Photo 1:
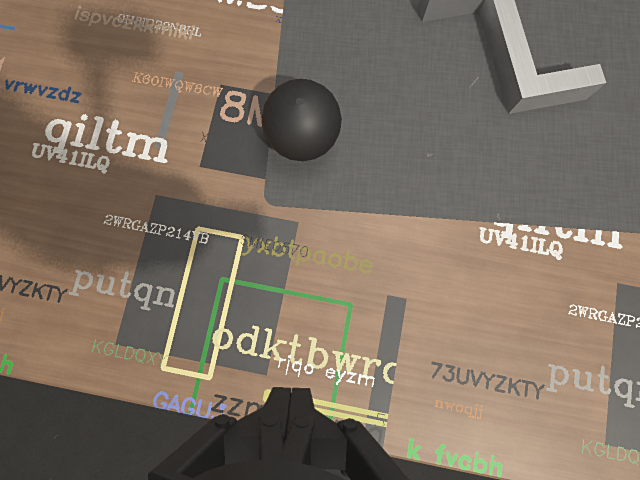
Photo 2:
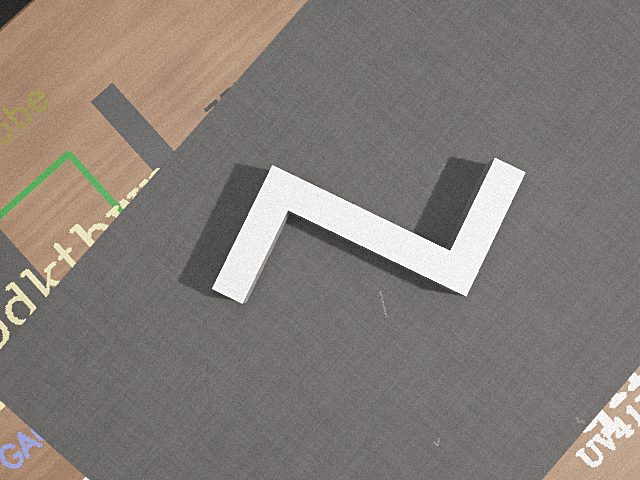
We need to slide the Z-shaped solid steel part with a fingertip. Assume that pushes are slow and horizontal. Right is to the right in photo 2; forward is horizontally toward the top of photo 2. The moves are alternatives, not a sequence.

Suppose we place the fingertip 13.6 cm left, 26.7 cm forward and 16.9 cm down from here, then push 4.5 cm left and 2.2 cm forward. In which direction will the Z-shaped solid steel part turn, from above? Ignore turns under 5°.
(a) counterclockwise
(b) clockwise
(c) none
b

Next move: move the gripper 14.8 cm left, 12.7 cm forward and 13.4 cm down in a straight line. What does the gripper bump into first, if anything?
The ball

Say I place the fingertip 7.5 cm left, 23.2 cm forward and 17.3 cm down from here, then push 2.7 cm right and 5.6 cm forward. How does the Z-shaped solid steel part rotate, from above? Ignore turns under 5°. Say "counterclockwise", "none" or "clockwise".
counterclockwise

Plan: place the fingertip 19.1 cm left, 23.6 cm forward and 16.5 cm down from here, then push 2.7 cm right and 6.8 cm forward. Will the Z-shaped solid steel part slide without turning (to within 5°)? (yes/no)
no

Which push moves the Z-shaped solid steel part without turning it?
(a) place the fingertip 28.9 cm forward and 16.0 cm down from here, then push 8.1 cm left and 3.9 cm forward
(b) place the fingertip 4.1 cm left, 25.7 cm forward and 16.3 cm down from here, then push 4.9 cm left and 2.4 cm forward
(b)

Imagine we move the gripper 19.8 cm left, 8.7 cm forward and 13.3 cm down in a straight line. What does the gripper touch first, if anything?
Nothing

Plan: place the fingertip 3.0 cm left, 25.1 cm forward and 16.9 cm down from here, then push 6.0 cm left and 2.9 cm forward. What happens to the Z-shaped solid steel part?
It slides along with almost no turn.

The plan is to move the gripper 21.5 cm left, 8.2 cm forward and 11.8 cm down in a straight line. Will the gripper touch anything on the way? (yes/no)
no

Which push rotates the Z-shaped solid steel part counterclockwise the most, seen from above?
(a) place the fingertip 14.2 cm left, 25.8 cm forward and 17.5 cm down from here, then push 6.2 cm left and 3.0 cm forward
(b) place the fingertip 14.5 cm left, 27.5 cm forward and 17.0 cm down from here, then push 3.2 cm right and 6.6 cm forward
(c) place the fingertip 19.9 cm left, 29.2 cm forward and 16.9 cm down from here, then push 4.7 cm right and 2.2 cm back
(c)
